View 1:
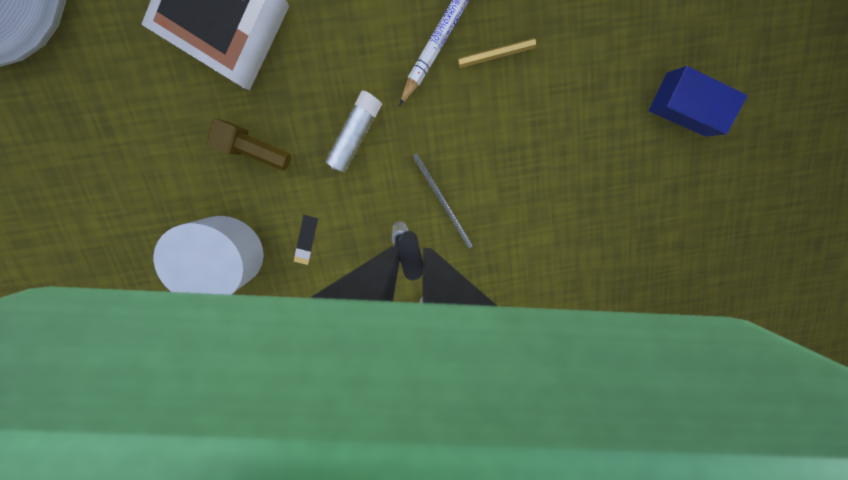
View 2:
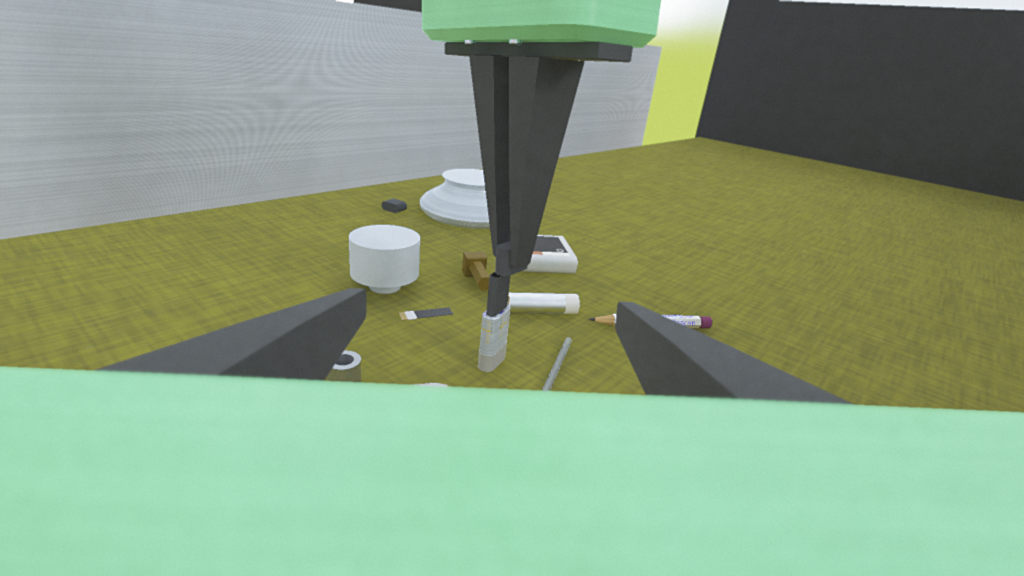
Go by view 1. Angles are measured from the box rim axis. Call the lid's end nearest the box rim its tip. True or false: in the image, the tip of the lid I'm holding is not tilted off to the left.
True
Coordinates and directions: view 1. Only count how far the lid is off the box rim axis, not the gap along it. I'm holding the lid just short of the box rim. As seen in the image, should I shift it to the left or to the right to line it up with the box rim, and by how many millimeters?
To the left, 3.7 mm
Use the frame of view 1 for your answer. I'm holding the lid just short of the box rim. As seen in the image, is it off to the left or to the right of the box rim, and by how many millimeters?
To the right, 3.7 mm
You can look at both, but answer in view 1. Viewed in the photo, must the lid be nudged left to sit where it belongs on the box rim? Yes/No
Yes
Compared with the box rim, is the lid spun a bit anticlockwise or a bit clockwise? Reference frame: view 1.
clockwise
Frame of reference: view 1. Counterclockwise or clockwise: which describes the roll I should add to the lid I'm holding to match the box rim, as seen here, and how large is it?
Counterclockwise, 12°.
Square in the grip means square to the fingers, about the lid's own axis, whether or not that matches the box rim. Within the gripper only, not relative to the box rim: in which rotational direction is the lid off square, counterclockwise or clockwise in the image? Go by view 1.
Counterclockwise
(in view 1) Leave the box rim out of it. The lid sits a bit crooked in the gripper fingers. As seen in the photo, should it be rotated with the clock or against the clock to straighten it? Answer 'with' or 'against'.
with
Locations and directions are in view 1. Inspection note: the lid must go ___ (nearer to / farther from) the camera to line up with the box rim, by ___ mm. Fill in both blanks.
Farther from, 4.4 mm
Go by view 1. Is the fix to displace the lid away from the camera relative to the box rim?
Yes
